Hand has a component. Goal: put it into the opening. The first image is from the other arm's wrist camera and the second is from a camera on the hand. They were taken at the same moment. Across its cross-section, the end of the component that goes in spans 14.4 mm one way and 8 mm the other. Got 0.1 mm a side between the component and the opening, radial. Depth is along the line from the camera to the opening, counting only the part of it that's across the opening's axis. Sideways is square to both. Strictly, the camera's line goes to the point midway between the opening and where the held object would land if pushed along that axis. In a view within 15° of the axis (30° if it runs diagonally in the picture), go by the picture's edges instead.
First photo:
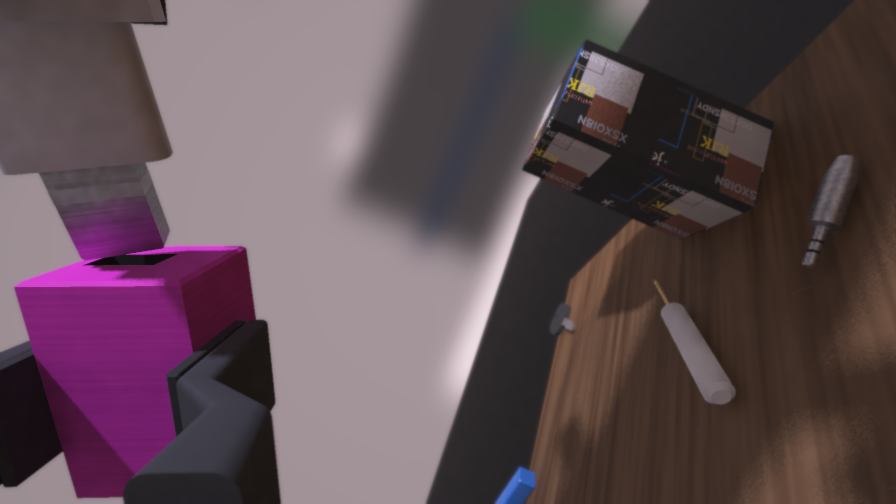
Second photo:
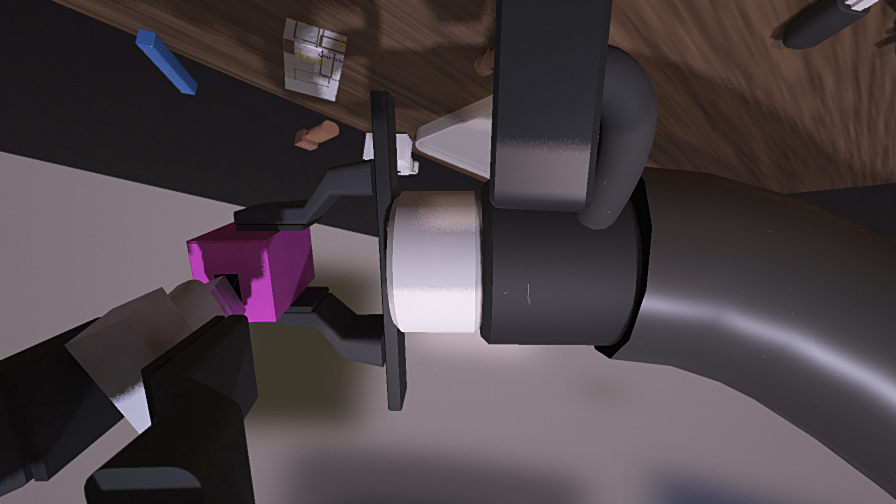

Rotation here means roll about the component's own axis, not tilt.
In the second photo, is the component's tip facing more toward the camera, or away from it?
Away
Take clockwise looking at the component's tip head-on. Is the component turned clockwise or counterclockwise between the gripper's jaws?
Clockwise
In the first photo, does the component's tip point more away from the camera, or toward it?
Away
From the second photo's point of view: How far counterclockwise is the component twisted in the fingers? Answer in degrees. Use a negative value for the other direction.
+21
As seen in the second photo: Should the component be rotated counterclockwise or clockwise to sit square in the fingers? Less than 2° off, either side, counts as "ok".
Clockwise
